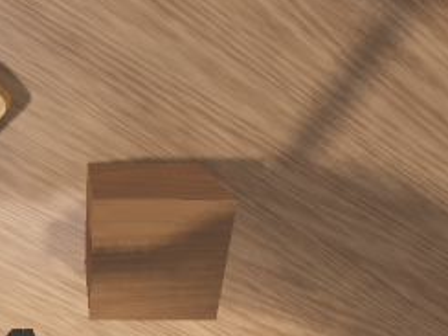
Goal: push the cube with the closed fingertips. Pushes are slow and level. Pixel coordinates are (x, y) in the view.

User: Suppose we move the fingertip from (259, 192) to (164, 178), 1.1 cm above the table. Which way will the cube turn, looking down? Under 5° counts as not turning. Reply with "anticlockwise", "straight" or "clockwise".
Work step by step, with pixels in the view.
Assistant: In the view, it goes mostly left.
The center of mass is at (147, 236). Projected to the push's height, it's at (141, 222).
The push's line passes above the center of mass.
Pushing left, above the center of mass, turns it counterclockwise.
Answer: anticlockwise
